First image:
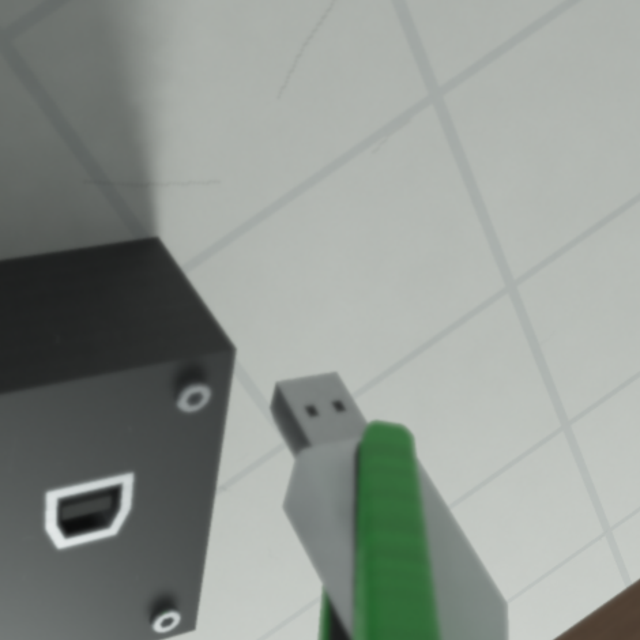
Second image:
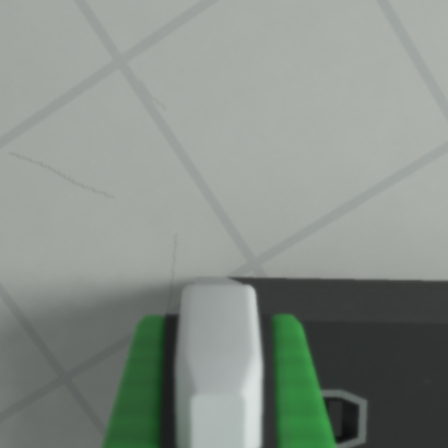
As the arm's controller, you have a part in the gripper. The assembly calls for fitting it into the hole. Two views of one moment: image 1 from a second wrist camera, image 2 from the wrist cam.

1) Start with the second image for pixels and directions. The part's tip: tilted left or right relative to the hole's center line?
left

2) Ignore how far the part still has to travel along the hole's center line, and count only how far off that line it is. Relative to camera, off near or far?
Near

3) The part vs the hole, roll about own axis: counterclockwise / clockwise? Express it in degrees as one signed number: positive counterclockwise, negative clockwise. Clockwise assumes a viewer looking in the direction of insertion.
-1

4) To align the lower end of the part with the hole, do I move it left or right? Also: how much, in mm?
right, 20.4 mm

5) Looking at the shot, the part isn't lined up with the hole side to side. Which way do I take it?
Right

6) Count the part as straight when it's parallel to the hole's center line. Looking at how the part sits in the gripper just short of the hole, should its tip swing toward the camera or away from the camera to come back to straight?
Its tip should swing 2° away from the camera.

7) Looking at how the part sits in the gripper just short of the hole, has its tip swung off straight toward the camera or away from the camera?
Its tip has swung 2° toward the camera.
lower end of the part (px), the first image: [300, 396]
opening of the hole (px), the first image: [88, 512]
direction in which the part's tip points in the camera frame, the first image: [-0.42, -0.72, 0.54]
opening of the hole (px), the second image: [335, 420]
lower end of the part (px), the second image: [218, 299]
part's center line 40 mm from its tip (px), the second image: [218, 413]
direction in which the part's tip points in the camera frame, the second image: [0.00, -0.36, 0.93]
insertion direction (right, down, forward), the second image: [0.08, -0.32, 0.94]
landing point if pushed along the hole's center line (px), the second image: [221, 286]
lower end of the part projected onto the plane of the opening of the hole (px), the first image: [274, 361]
